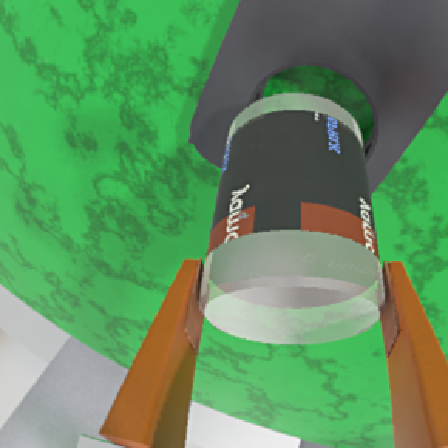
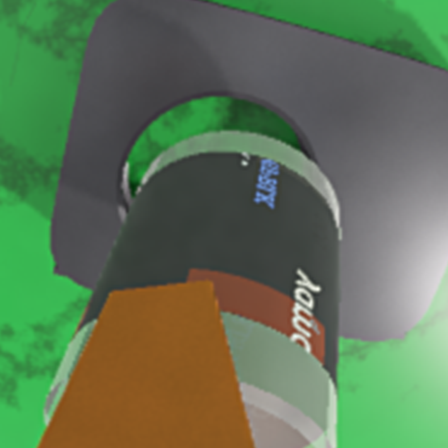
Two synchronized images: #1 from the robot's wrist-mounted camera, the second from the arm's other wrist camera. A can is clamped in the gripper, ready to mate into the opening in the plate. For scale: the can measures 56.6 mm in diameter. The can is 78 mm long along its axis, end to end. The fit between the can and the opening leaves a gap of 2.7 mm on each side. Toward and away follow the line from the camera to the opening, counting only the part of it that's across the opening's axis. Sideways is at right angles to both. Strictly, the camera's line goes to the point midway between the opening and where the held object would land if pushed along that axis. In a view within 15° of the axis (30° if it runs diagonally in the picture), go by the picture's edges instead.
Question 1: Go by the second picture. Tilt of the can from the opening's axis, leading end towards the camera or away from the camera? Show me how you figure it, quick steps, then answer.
Leading end at [238, 214]
30 mm back along its center line: [221, 289]
If it were straight, that would be at [250, 263]
The difference has a component of 23.0 px away from the camera
At about 3.62 px/mm, that's 23.0 / 3.62 = 6.4 mm
Its tail end leans asin(6.4 / 30) = 12° that way, so its leading end points towards the camera
Final answer: towards

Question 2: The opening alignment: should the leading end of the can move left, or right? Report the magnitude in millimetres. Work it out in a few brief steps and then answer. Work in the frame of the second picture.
Leading end at [238, 214], opening at [219, 192]
Gap along the axis ≈ 24.9 mm
Pushed straight in, it lands at [230, 184]
Its miss has a component of 12.6 px right
Scale that way ≈ 3.13 px/mm
Offset = 12.6 / 3.13 = 4.0 mm
Final answer: left, 4.0 mm

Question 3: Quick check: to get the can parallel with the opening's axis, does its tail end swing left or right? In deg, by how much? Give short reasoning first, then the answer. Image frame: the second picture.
Leading end at [238, 214]
30 mm back along its center line: [221, 289]
If it were straight, that would be at [250, 263]
The difference has a component of 33.9 px left
At about 4.19 px/mm, that's 33.9 / 4.19 = 8.1 mm
Its tail end leans asin(8.1 / 30) = 16° that way, so its leading end points right
Final answer: right, 16 deg

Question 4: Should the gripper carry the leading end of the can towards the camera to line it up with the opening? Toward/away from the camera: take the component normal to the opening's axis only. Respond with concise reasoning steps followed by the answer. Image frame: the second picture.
The second picture: leading end at [238, 214], opening at [219, 192]
The first picture: leading end at [294, 143], opening at [310, 127]
Let g be the gap along the axis, d the offset away from the second picture's camera, and s the offset to the right in the second picture
s ≈ 4.0 mm
In the second picture it looks 7.1 mm out along the axis: 0.36 g + 0.93 d - 0.03 s = 7.1
In the first picture it looks 9.1 mm out along the axis: 0.47 g - 0.33 d - 0.82 s = 9.1
Solving: g = 25.0 mm, d = -1.9 mm
Final answer: no
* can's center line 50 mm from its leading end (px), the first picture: [293, 245]
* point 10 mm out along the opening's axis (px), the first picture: [306, 136]
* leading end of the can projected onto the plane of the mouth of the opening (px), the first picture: [306, 119]

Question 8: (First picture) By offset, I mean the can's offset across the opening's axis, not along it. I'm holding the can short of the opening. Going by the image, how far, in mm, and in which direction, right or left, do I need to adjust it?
3.3 mm, right

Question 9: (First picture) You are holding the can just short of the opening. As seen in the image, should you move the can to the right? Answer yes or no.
Yes
